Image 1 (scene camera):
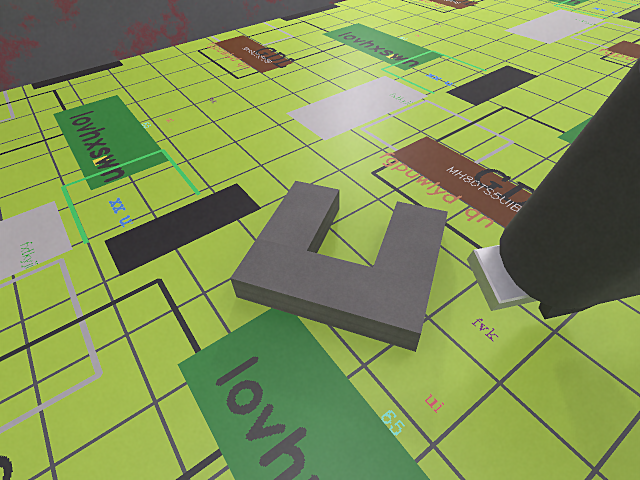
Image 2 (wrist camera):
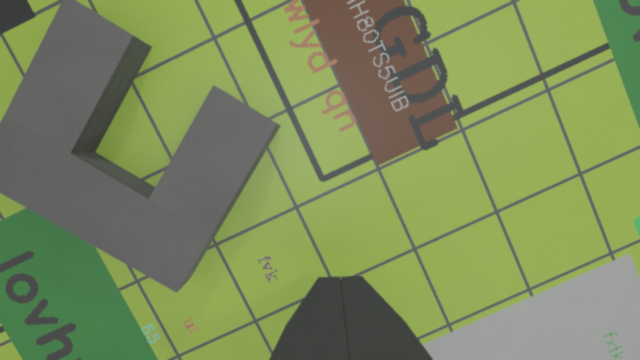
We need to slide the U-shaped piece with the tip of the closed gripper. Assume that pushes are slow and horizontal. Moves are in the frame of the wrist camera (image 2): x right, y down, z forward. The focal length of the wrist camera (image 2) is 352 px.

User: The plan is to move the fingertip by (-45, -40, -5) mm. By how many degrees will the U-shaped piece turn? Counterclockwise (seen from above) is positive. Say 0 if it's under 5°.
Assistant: 7

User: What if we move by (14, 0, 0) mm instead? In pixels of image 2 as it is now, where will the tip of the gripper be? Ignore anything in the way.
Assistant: (380, 280)

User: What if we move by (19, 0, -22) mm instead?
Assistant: (408, 302)

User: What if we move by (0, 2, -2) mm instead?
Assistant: (340, 287)
